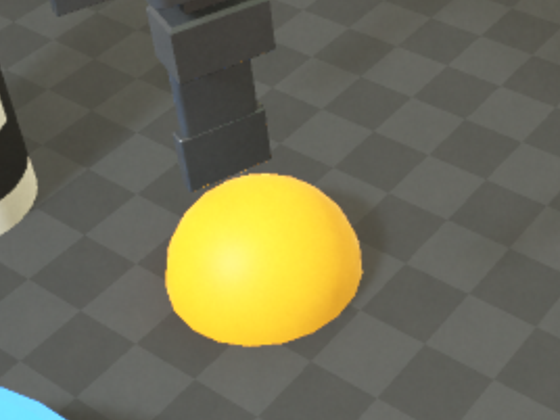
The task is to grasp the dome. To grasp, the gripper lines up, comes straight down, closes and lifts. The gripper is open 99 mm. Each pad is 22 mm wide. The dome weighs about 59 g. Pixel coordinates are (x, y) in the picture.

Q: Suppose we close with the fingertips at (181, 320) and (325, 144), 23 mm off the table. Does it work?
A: No
